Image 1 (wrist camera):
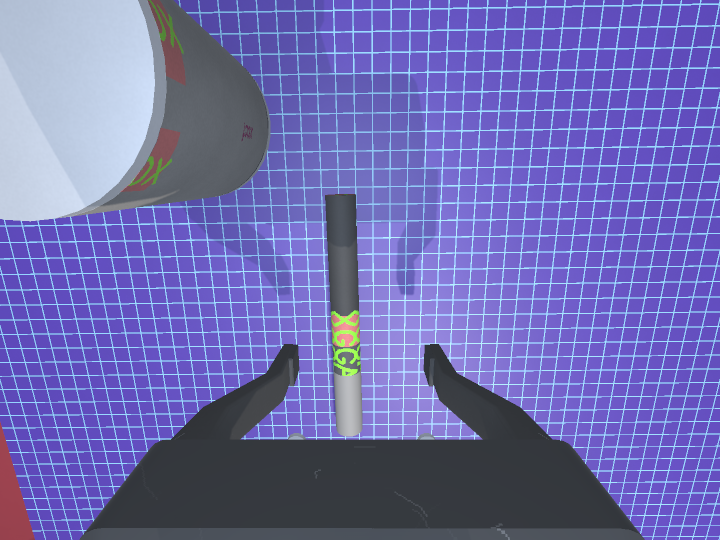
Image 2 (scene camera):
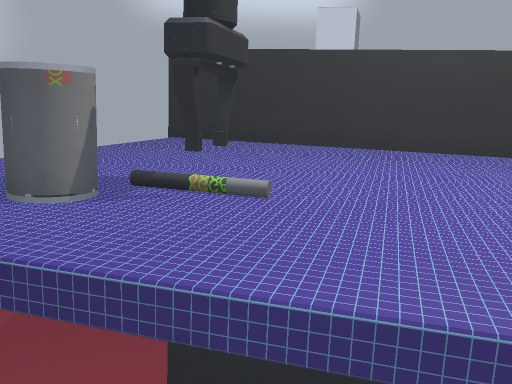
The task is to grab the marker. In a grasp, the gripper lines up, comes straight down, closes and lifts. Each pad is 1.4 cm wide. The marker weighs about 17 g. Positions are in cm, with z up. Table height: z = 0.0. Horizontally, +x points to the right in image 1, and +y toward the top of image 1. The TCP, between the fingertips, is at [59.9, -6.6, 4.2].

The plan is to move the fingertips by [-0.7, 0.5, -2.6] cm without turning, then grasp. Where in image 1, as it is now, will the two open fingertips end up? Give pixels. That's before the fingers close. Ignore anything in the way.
[292, 326] and [403, 326]

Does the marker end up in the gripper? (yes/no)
no

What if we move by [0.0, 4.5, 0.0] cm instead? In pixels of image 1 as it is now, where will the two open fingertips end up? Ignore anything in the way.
[294, 265] and [428, 265]

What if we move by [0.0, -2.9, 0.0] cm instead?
[301, 409] and [421, 409]
